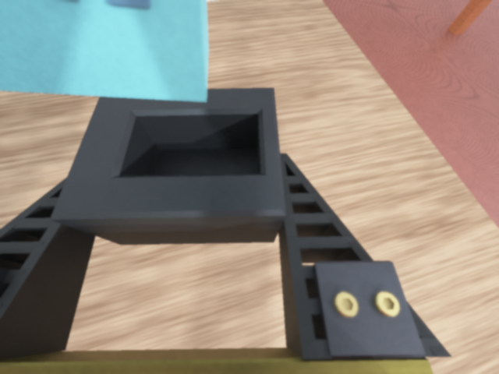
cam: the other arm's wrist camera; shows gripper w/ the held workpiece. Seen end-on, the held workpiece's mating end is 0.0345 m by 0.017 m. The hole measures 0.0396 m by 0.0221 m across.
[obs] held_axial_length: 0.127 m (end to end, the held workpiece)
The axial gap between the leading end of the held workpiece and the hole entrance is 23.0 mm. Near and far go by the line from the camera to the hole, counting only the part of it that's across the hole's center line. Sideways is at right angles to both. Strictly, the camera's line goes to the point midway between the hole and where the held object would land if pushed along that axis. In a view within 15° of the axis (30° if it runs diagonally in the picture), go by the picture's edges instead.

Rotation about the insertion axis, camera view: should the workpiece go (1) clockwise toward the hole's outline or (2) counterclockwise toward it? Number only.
1

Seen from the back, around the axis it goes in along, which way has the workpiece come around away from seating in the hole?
Counterclockwise

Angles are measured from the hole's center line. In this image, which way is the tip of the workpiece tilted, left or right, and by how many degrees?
Left, 8 degrees

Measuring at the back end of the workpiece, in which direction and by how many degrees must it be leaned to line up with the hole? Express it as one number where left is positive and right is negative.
+8°

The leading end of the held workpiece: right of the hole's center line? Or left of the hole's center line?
Left

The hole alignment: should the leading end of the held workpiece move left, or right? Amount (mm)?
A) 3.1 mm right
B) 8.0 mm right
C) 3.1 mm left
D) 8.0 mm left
B

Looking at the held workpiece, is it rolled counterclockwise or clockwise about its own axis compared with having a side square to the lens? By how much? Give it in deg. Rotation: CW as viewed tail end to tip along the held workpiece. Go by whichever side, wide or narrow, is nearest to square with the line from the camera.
Clockwise, 25°

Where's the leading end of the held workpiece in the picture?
(120, 69)

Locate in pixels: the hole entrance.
(192, 139)

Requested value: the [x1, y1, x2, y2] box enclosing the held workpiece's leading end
[6, 38, 206, 102]

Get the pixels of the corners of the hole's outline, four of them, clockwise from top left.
(134, 113), (258, 110), (261, 171), (116, 173)

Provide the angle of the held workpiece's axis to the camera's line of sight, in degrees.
57°

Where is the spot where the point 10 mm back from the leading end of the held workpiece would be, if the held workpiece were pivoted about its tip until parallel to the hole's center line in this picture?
(85, 10)

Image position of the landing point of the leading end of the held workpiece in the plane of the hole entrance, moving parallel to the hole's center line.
(162, 141)

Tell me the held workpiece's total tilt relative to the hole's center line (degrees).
8°
